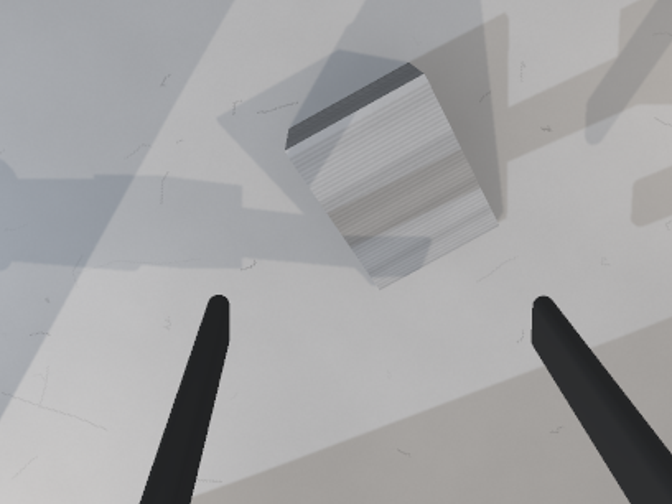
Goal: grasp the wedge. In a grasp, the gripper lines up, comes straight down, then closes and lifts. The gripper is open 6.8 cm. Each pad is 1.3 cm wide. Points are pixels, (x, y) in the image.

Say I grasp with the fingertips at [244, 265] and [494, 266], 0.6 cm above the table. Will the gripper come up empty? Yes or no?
Yes
